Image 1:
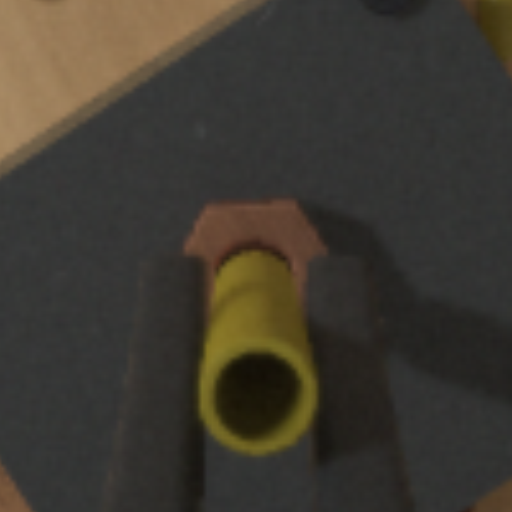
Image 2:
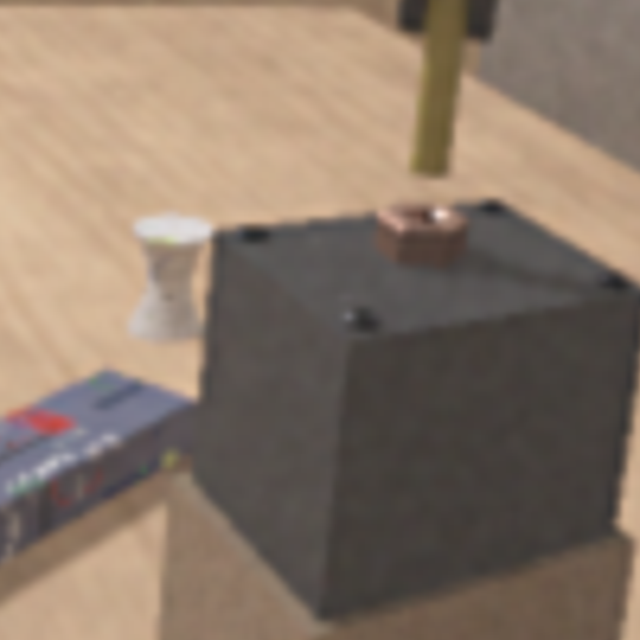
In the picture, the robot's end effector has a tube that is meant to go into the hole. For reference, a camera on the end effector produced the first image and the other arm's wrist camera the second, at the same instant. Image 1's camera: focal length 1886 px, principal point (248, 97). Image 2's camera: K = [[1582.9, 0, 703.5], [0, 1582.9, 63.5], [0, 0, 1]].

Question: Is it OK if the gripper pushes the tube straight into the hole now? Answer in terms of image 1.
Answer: Yes. It's lined up and straight, so guide it straight in.
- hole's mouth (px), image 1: (254, 282)
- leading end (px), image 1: (255, 292)
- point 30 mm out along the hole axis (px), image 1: (255, 324)
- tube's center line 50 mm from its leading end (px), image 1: (258, 383)
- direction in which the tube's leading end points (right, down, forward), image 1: [0.00, -0.02, 1.00]
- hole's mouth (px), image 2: (424, 214)
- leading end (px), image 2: (429, 171)
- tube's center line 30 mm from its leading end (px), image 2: (447, 20)
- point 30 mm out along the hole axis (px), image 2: (441, 65)
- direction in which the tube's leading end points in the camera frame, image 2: [-0.15, 0.96, 0.22]
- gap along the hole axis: 8.7 mm
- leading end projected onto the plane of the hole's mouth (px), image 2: (424, 214)
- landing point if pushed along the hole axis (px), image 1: (255, 282)

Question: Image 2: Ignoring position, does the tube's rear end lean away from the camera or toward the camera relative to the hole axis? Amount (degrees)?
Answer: 0°
